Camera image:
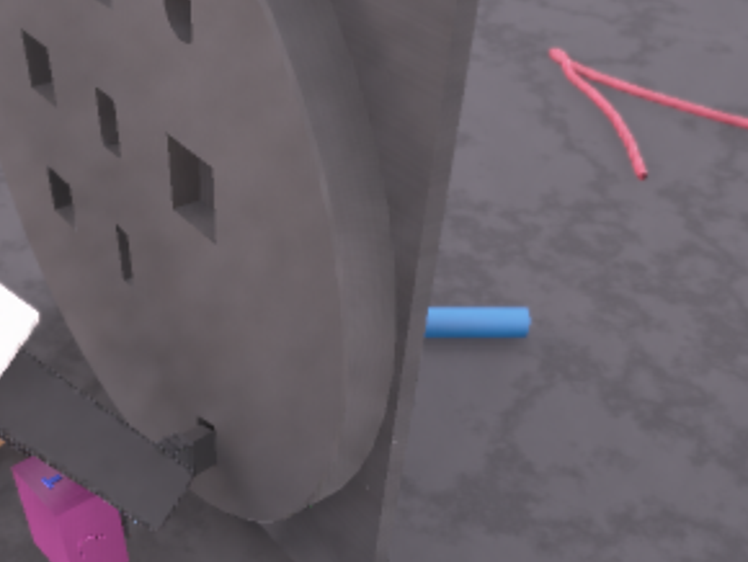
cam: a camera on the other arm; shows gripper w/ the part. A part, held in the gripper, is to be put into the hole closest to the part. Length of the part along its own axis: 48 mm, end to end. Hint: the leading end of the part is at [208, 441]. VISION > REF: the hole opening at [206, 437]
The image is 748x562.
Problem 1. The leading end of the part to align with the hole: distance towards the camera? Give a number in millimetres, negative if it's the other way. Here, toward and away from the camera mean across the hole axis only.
-1.0
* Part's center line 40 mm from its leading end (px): [75, 513]
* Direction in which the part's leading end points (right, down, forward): [0.77, -0.45, 0.45]
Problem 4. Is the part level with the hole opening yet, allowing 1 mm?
Yes
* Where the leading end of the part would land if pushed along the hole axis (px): [210, 440]
